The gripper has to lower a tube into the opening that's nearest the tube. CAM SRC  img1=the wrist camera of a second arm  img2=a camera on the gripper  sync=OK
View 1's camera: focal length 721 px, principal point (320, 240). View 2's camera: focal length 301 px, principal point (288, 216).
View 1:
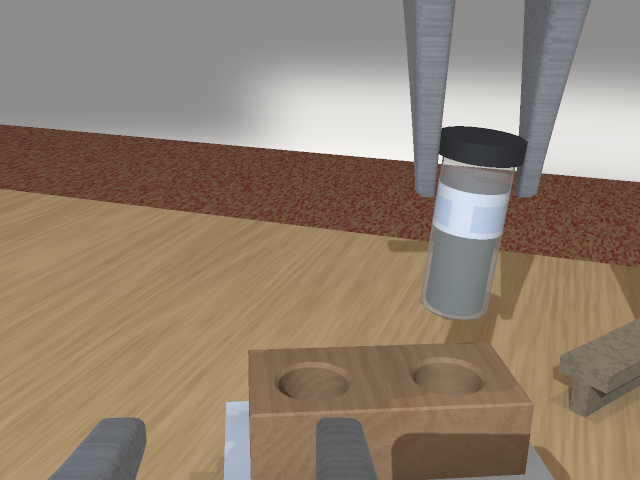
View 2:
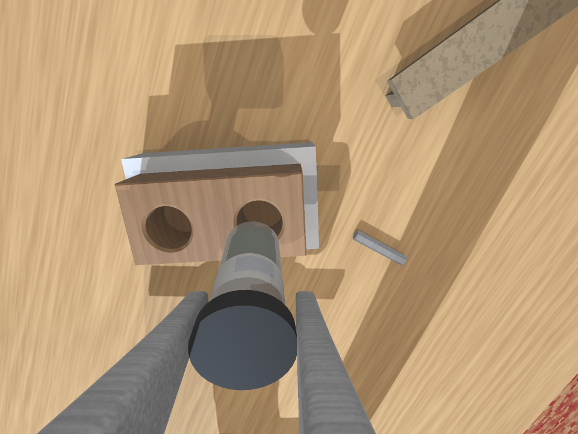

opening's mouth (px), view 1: (447, 375)
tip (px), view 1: (453, 306)
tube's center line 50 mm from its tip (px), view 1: (478, 162)
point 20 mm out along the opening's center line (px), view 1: (452, 323)
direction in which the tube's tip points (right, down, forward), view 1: [-0.09, 0.93, 0.36]
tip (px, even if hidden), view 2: (252, 244)
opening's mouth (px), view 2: (259, 223)
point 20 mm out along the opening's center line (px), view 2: (255, 239)
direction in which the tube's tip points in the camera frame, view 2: [-0.07, -0.36, 0.93]
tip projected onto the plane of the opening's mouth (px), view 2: (258, 223)
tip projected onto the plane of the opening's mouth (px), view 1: (447, 375)

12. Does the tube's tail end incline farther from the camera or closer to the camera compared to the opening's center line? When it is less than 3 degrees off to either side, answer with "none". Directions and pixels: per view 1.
none

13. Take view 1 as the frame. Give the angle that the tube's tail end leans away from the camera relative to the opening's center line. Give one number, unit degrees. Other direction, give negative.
-1

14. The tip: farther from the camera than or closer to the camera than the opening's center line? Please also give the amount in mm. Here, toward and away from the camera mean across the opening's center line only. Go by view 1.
closer, 0.1 mm

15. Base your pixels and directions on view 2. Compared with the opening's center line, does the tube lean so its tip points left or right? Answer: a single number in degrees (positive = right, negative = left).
-5
